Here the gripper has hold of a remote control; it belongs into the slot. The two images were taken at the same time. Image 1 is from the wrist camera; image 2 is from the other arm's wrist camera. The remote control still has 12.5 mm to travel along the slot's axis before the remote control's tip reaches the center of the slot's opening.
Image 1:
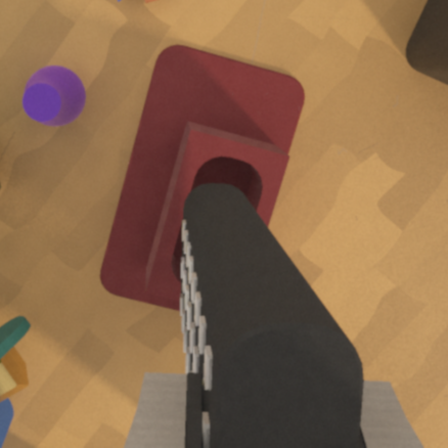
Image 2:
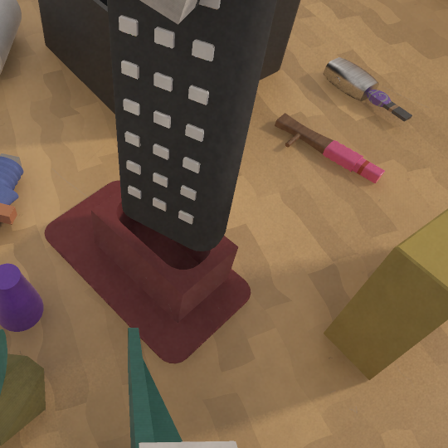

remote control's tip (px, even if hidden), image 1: [214, 252]
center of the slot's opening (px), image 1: [216, 225]
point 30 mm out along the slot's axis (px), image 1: [226, 254]
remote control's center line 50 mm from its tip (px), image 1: [233, 311]
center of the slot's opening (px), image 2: [162, 227]
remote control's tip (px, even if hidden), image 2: [172, 216]
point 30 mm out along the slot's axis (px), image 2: [167, 177]
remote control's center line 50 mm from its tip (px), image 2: [179, 108]
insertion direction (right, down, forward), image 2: [0.01, 0.59, 0.81]
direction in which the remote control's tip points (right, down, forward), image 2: [0.04, 0.60, 0.80]
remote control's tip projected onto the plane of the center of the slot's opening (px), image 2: [170, 236]
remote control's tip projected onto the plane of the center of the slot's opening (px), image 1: [210, 240]
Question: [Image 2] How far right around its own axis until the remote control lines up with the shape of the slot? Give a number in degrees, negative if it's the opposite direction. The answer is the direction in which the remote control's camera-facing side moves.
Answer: -14
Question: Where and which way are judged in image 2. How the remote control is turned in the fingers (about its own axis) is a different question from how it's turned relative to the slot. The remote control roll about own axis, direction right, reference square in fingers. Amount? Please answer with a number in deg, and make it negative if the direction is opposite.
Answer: 0
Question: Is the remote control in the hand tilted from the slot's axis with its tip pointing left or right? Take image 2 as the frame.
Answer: right
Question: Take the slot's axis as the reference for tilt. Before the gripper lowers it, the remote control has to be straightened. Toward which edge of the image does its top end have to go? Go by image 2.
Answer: Right
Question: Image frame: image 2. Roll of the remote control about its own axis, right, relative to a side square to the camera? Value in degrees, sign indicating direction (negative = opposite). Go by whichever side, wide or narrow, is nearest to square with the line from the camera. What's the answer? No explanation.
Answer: -28
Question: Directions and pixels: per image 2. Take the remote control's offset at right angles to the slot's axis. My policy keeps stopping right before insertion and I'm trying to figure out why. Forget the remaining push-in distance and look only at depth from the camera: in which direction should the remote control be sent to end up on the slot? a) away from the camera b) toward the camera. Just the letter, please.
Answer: a
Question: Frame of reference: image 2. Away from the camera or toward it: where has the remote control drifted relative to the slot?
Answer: Toward it
